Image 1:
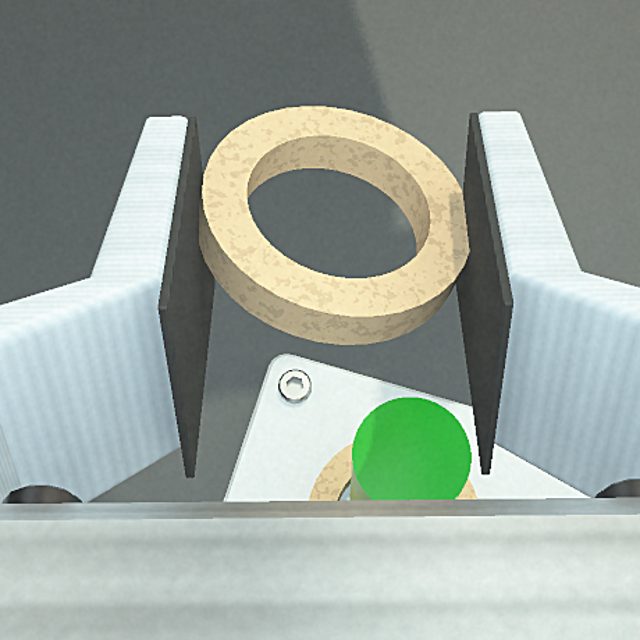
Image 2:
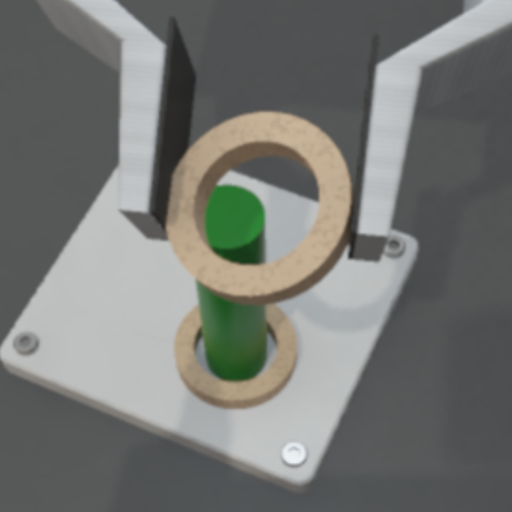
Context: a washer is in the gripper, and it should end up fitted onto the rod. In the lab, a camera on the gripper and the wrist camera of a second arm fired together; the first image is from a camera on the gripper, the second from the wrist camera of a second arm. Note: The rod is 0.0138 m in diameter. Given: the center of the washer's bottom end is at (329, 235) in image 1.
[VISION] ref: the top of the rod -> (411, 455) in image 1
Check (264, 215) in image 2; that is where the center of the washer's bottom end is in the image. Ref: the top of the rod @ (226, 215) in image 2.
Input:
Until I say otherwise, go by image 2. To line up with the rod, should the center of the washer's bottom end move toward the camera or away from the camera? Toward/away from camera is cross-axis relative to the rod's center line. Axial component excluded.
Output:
Away

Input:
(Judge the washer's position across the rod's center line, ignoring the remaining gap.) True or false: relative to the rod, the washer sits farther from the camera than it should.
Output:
False

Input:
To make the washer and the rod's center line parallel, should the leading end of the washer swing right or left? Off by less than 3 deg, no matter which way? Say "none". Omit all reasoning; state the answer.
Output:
Left

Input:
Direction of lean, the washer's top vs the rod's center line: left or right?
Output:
Left

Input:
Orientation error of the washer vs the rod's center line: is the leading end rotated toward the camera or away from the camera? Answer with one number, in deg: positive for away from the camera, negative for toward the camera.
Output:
14.0

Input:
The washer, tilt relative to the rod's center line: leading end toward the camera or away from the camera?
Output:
Away
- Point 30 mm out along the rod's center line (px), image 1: (431, 383)
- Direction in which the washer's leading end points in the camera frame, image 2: [0.25, 0.17, 0.95]
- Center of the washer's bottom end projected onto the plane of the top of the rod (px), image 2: (265, 304)
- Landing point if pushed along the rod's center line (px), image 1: (331, 315)

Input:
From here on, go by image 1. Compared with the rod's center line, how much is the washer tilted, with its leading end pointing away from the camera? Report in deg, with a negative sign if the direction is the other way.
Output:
-17.7
